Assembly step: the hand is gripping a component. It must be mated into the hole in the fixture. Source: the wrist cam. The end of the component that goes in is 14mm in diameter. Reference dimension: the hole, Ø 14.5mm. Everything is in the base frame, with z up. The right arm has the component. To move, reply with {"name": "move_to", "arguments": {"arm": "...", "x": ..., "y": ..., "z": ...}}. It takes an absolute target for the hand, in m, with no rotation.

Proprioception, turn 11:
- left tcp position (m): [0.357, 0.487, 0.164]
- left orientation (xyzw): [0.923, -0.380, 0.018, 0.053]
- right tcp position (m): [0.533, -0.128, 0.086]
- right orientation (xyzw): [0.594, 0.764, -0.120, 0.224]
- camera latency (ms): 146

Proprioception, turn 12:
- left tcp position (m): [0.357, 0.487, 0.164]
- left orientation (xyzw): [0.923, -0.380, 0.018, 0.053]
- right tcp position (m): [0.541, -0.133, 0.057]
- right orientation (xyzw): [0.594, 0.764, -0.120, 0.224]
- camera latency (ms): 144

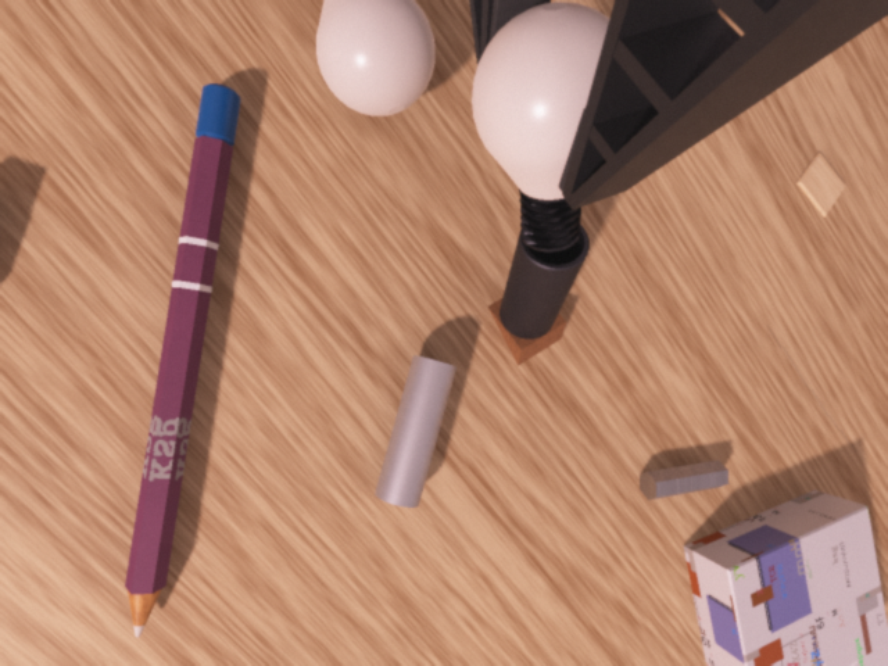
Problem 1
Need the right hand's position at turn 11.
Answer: [0.533, -0.128, 0.086]

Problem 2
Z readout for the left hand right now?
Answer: 0.164

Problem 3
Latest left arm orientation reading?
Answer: [0.923, -0.380, 0.018, 0.053]
